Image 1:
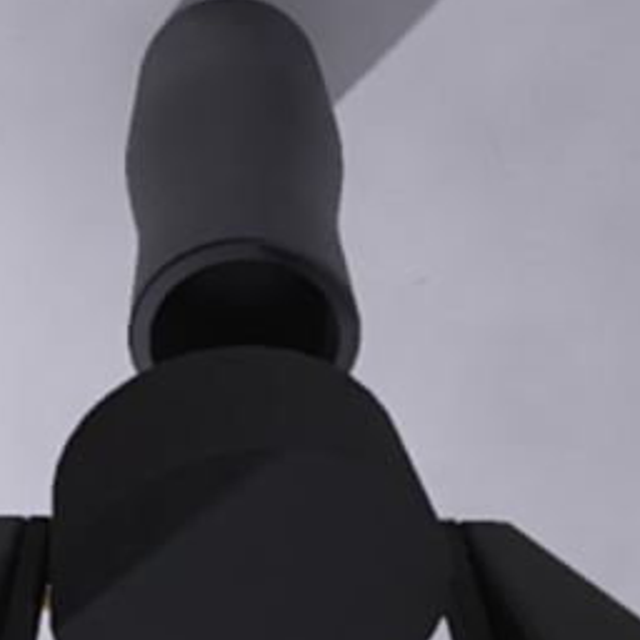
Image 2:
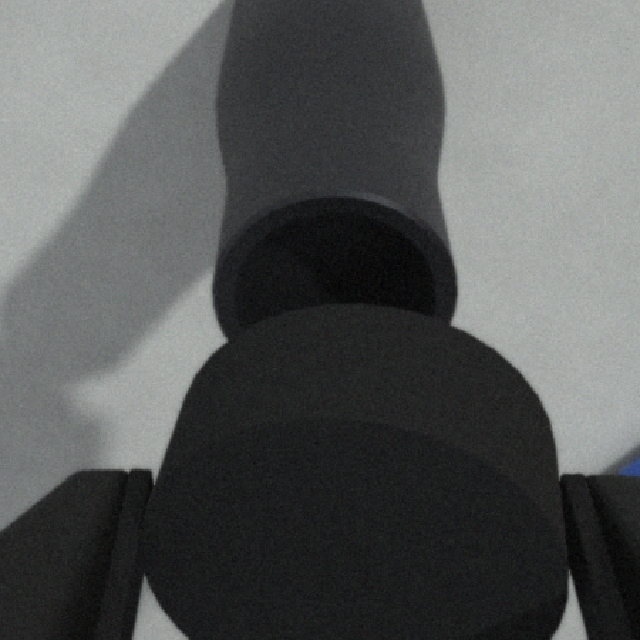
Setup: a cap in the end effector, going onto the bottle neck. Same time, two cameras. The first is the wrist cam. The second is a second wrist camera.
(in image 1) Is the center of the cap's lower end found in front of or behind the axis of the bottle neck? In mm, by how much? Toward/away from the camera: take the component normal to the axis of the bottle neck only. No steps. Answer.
Behind, 0.3 mm

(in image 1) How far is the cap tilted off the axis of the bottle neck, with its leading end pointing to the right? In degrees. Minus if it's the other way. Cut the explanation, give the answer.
-7

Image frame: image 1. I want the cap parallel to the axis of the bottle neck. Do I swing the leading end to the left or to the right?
Right

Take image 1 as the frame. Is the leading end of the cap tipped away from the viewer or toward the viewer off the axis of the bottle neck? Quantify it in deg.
Away, 1°
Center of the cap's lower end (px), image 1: (229, 493)
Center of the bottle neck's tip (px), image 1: (243, 343)
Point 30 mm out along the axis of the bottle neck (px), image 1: (255, 536)
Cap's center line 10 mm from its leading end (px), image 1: (246, 574)
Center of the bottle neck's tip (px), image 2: (334, 300)
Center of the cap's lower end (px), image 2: (362, 454)
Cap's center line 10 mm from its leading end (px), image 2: (352, 543)
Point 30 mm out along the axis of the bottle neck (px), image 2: (339, 508)
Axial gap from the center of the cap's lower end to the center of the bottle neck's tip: 24.1 mm
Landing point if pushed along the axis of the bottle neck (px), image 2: (354, 297)
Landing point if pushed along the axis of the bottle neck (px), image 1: (224, 346)
